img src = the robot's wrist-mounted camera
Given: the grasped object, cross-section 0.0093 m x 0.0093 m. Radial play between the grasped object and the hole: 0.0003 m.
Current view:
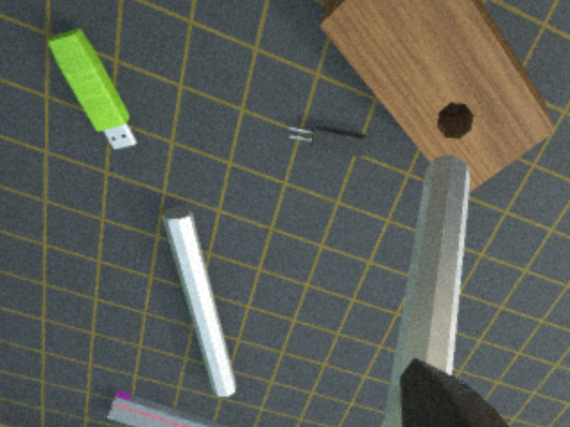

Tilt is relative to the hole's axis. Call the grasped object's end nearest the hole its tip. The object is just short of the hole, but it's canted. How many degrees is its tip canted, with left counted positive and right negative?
-8°
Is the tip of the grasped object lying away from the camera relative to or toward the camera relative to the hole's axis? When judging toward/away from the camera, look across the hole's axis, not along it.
toward
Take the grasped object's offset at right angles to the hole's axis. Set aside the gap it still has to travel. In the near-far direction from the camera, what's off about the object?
It's too near the camera.
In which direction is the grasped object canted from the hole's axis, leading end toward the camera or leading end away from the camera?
toward
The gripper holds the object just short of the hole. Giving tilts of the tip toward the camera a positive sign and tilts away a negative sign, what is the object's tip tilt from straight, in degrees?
+4°
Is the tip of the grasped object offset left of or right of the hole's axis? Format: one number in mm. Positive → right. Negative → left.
-3.4
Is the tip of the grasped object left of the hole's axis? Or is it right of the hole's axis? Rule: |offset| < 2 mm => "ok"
left
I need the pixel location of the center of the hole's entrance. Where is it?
(455,121)
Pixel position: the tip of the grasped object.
(448,173)
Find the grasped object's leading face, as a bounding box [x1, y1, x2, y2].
[429, 155, 467, 190]
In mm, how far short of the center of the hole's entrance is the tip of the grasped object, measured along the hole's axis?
48.6 mm
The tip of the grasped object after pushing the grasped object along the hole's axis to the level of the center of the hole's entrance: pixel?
(438,87)
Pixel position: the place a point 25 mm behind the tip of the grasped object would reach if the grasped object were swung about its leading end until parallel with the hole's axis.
(455,234)
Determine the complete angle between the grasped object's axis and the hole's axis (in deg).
9 deg
